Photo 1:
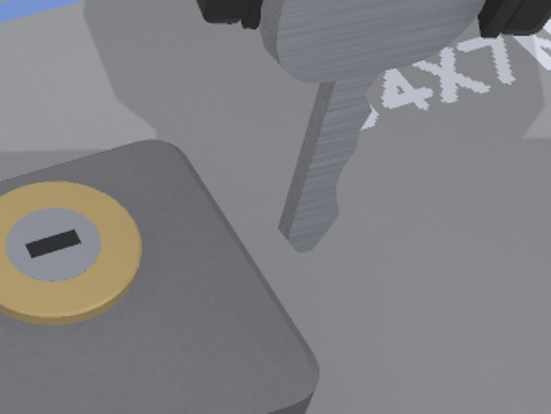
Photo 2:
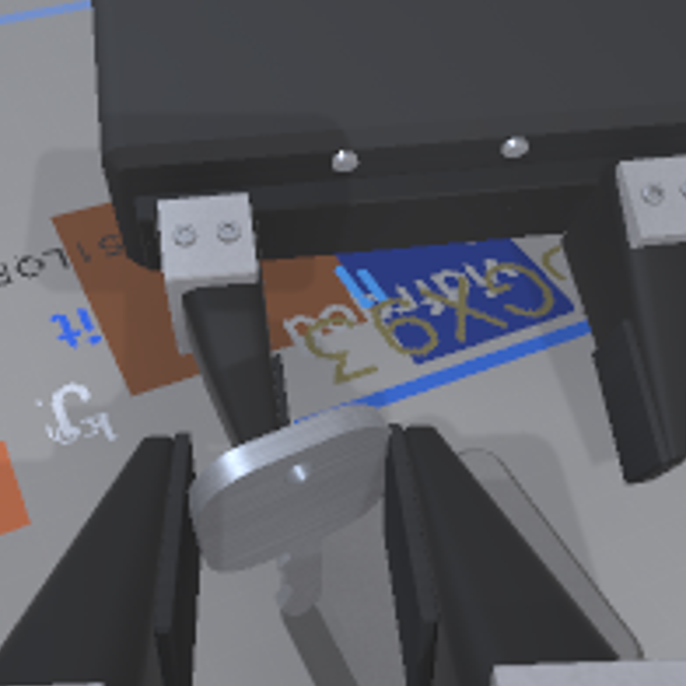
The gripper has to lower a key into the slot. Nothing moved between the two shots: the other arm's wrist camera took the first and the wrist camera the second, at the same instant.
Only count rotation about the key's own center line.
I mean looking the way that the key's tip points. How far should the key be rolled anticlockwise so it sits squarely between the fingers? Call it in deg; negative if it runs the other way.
-23
